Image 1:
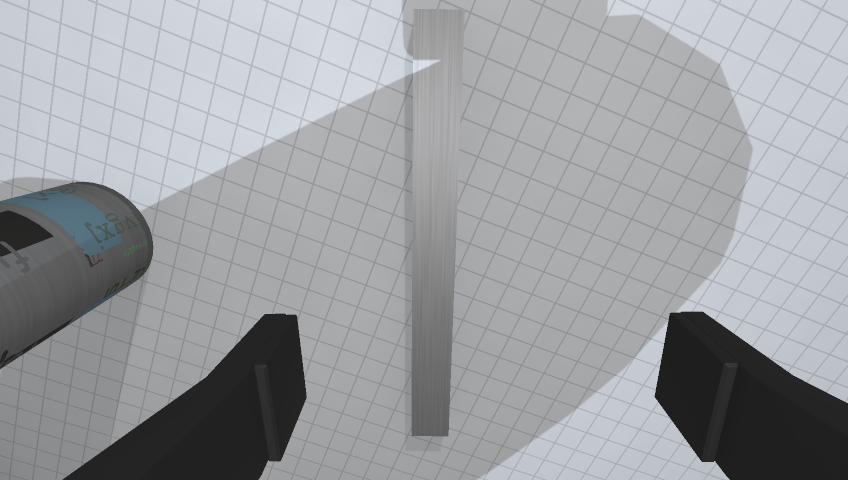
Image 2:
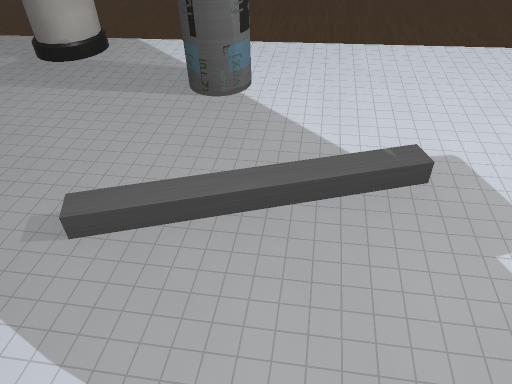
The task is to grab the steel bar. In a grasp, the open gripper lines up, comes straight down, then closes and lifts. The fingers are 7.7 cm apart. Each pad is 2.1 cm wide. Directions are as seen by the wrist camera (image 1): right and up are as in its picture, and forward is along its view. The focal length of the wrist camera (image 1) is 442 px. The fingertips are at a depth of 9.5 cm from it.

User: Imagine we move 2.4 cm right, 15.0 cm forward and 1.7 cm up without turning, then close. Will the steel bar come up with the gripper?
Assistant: No.

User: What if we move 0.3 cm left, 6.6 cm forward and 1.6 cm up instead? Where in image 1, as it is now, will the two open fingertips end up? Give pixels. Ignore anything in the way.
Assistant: (343, 265) and (554, 263)

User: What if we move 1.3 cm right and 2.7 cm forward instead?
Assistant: (376, 331) and (655, 329)

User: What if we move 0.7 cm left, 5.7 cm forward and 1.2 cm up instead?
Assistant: (328, 279) and (552, 277)

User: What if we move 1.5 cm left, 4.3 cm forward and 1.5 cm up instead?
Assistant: (292, 274) and (537, 272)

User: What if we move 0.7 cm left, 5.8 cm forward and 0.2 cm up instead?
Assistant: (328, 307) and (550, 306)

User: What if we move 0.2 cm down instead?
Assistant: (302, 366) and (660, 365)
